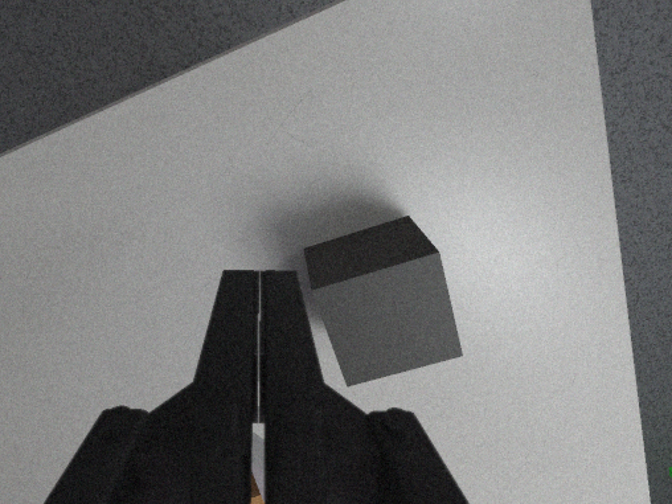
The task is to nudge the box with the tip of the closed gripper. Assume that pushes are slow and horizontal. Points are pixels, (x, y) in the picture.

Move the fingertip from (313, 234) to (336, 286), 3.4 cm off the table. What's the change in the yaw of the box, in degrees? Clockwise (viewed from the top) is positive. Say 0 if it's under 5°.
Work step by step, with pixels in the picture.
In the picture, it goes mostly down.
The center of mass is at (378, 299). Projected to the push's height, it's at (382, 308).
The push's line passes left of the center of mass.
Pushing down, left of the center of mass, turns it counterclockwise.
Answer: -13
